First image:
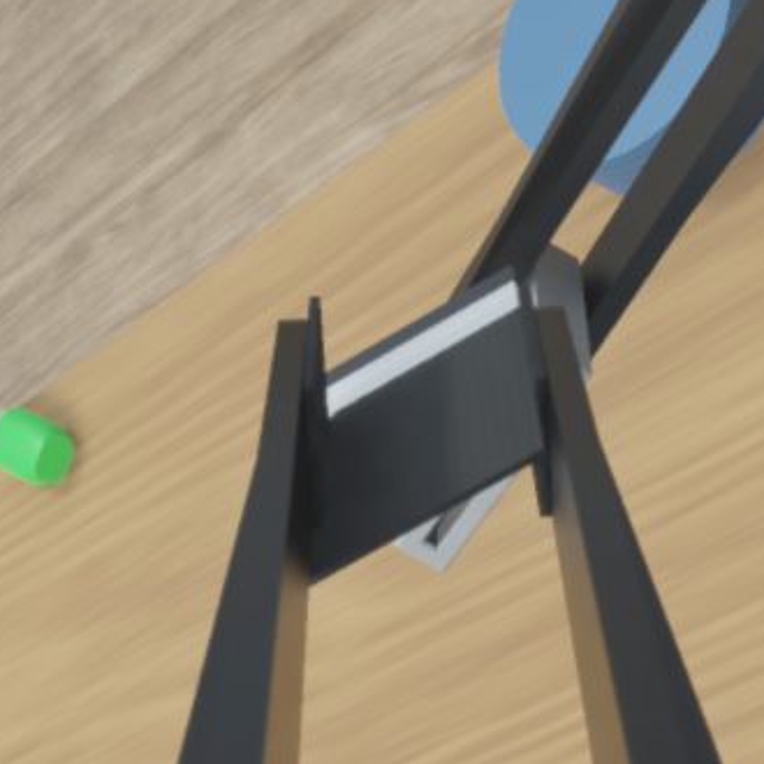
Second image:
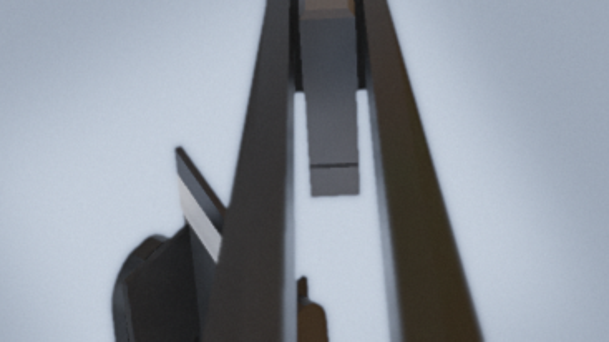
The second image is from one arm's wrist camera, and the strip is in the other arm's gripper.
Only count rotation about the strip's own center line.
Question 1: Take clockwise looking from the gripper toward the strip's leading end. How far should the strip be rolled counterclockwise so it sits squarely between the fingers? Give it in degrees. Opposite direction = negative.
-29

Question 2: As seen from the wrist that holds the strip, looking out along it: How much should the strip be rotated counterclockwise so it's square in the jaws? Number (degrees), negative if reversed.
-29

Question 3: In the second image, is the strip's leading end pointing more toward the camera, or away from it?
toward
